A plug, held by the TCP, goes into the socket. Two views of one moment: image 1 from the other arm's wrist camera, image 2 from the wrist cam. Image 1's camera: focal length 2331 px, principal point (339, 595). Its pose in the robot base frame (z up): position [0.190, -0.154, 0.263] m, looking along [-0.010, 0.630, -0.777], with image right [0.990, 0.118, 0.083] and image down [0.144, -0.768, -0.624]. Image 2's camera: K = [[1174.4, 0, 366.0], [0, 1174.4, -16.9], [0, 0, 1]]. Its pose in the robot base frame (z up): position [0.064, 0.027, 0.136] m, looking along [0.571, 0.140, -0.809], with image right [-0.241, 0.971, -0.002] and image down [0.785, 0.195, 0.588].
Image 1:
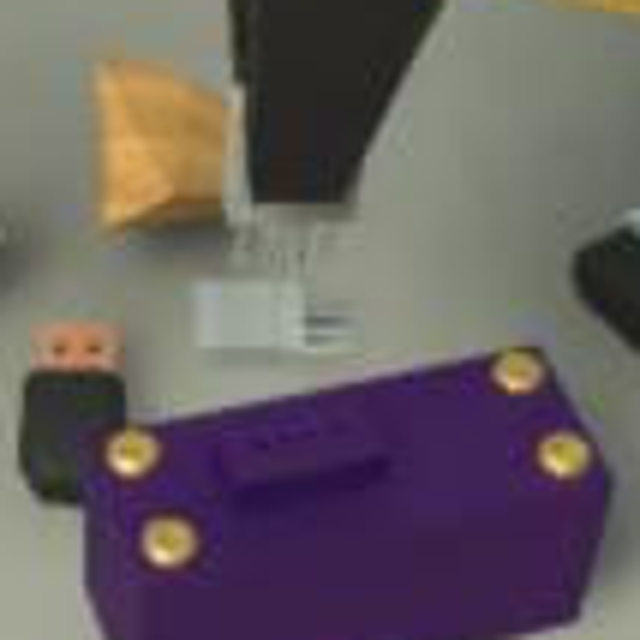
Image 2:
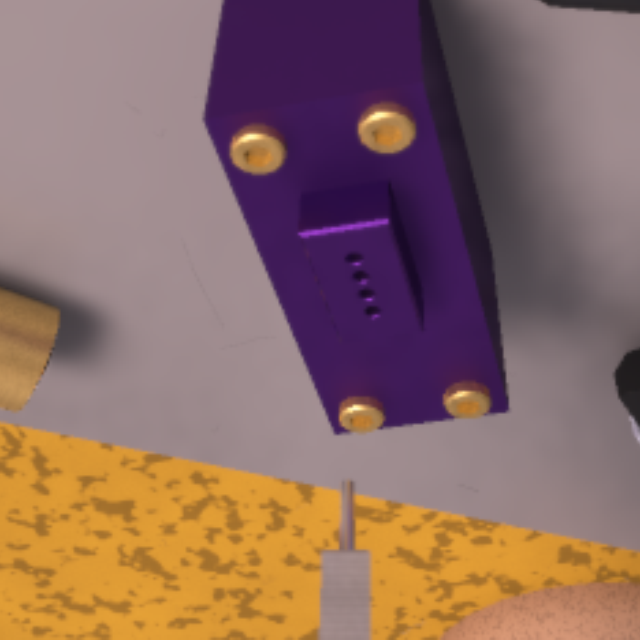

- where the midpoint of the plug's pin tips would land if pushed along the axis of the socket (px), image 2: (351, 262)
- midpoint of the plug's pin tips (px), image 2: (348, 511)
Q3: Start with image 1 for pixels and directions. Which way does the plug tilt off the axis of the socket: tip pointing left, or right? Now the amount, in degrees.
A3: left, 1°
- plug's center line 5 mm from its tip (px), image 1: (287, 228)
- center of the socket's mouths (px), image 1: (300, 433)
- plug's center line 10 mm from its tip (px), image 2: (346, 612)
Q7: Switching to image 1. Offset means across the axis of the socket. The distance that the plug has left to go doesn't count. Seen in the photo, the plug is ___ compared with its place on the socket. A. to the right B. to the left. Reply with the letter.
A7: B
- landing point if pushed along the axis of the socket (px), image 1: (267, 443)
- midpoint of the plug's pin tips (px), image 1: (283, 259)
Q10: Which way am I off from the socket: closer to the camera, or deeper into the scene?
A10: Closer to the camera.
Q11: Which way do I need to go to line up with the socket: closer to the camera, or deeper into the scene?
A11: Deeper into the scene.
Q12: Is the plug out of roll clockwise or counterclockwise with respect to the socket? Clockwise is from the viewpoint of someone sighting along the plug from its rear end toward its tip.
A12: clockwise
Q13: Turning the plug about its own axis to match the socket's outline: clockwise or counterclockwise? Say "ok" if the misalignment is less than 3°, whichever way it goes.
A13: counterclockwise
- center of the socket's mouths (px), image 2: (363, 286)
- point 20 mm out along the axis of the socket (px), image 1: (311, 325)
